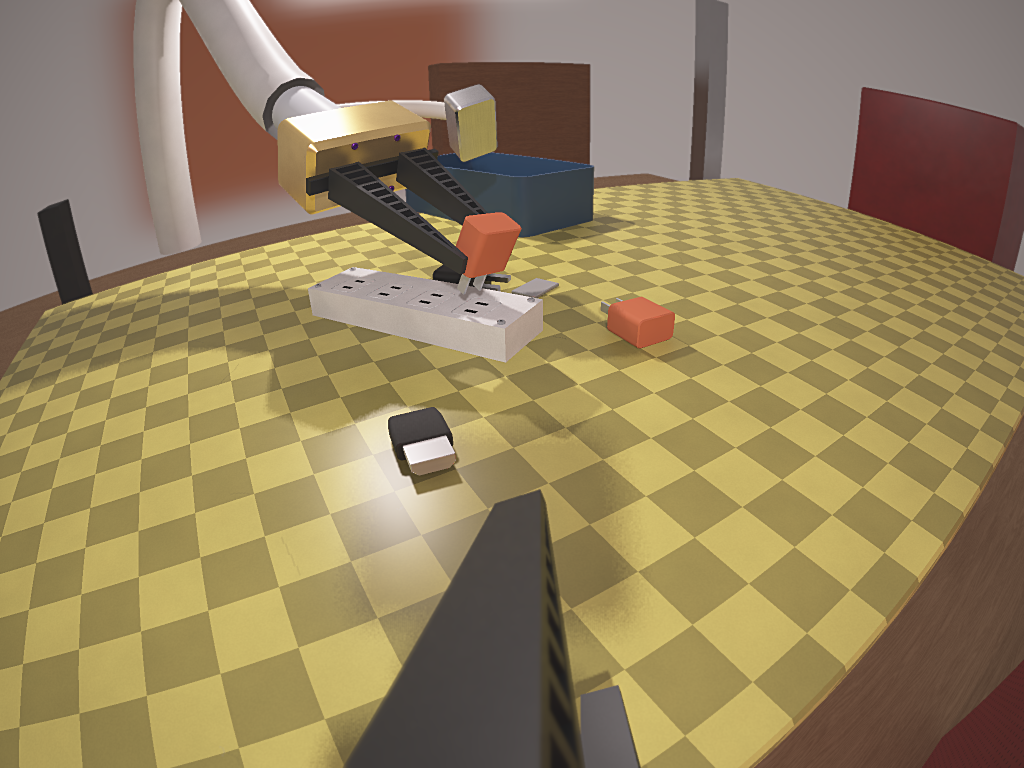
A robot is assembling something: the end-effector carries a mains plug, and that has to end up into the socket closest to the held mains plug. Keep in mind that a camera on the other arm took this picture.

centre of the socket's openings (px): [476, 307]
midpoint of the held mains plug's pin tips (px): [468, 289]
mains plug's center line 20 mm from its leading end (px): [478, 262]
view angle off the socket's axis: 67 degrees
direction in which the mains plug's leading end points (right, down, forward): [-0.34, 0.69, 0.65]
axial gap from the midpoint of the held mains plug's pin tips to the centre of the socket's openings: 11.4 mm
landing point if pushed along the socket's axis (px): [469, 307]
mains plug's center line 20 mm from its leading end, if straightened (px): [467, 258]
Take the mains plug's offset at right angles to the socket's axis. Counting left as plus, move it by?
-4.0 mm
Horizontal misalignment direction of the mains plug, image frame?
left
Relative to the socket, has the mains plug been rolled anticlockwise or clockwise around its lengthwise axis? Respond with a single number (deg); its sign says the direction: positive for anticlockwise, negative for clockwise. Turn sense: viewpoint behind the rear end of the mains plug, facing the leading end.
-16
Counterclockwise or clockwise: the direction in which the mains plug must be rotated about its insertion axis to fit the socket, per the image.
counterclockwise
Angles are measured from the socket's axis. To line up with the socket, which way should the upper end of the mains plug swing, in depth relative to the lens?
Away from the lens
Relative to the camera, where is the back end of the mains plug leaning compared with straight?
Toward the camera
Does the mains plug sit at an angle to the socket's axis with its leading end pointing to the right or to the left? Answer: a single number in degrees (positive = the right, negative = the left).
-20
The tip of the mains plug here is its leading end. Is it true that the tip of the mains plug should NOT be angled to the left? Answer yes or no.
yes
